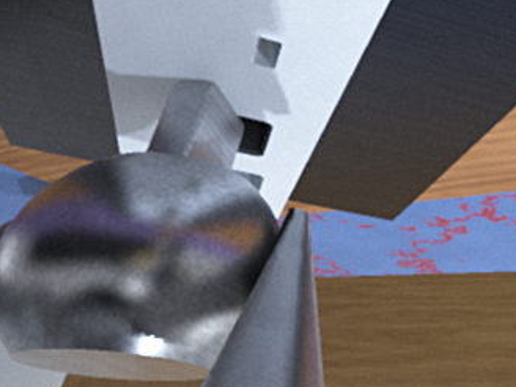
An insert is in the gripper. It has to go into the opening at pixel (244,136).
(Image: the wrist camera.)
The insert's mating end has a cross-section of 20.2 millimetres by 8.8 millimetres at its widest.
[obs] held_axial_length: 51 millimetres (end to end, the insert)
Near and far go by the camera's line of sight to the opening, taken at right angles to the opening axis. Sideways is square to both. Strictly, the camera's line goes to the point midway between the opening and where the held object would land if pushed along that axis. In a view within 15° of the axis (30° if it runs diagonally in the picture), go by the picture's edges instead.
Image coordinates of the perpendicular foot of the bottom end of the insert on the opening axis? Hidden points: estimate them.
(244, 139)

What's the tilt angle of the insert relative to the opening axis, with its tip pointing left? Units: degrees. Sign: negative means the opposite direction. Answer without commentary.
1.5

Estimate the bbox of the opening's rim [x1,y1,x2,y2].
[222, 114, 269, 155]

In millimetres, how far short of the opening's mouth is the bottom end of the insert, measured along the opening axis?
0.7 mm

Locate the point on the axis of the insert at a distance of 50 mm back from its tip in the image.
(120, 360)

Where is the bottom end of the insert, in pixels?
(212, 105)

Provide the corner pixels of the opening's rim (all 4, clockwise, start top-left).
(228, 114), (269, 124), (259, 155), (222, 147)

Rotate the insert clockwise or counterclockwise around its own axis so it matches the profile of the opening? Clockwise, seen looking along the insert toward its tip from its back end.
Clockwise

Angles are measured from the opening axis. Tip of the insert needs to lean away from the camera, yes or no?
No

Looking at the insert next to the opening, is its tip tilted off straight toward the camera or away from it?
Its tip is tilted off away from the camera.

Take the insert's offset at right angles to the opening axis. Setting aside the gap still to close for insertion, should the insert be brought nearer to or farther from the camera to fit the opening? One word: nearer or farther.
farther

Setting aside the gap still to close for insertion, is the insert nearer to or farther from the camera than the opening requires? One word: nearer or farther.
nearer

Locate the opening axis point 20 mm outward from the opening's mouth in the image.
(217, 216)

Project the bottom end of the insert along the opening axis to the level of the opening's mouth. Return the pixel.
(213, 102)

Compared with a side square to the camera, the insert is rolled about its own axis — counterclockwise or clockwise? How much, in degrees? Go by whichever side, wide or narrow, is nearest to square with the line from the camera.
Counterclockwise, 29.4 degrees
